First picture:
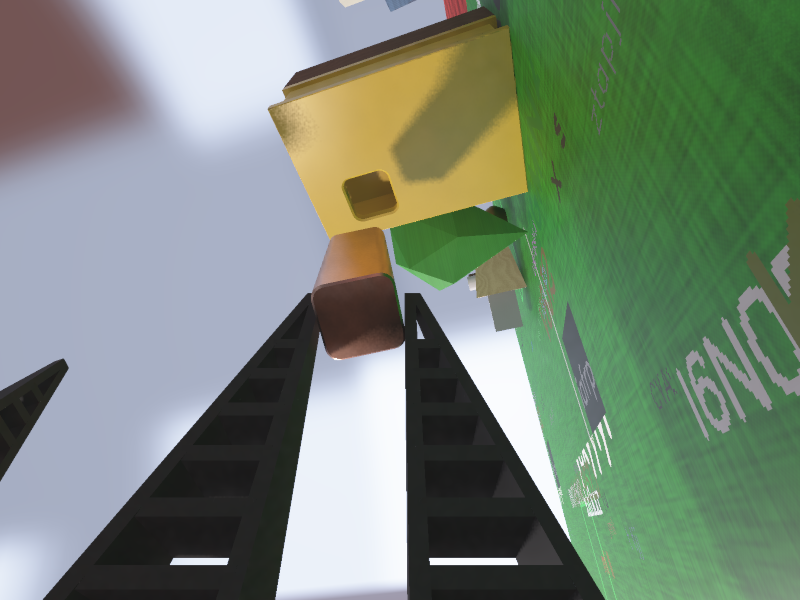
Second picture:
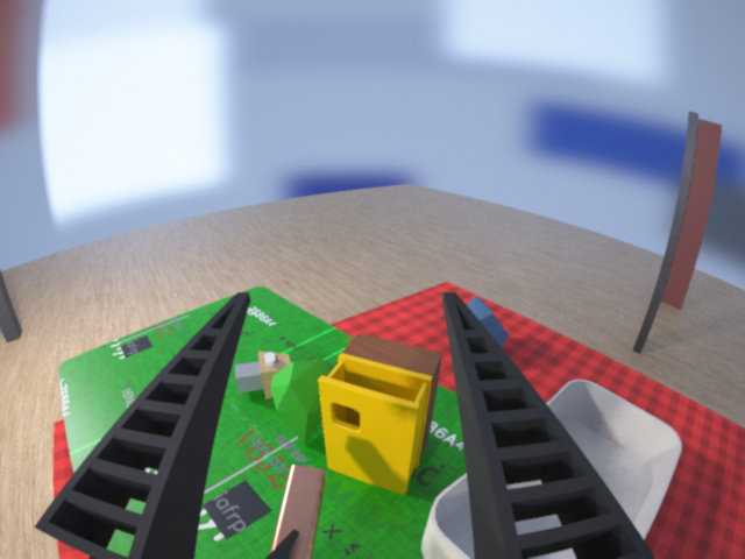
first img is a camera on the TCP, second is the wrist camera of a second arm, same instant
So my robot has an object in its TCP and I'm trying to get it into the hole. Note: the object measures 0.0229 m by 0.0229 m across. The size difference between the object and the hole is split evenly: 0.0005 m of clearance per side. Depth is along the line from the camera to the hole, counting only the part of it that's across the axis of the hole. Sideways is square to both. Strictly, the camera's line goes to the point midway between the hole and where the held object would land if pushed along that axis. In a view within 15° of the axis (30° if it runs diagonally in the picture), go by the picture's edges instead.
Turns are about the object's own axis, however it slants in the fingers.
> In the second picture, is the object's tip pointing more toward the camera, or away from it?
Away
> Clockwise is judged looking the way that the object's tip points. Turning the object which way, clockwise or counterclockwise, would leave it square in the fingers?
Clockwise
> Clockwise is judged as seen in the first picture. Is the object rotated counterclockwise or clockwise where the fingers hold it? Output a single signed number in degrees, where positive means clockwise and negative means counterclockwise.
-11
